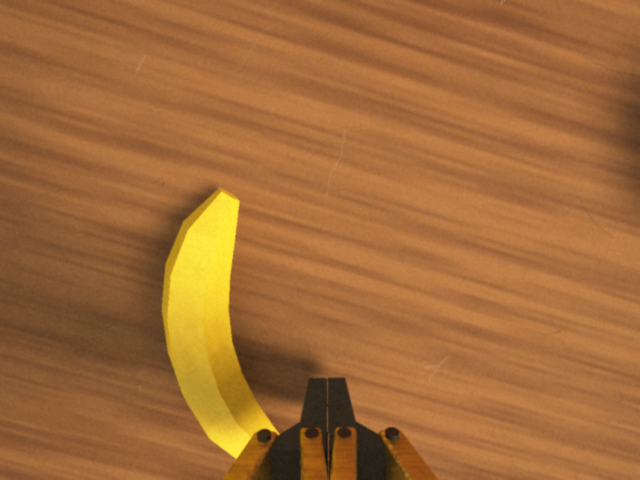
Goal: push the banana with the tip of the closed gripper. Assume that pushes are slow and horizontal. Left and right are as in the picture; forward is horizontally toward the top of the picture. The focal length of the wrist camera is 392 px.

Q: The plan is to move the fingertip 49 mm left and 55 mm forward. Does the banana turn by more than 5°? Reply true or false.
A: true

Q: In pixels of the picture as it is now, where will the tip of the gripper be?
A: (204, 275)

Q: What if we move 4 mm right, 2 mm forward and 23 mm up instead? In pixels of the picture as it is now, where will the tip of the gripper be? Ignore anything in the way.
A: (340, 435)
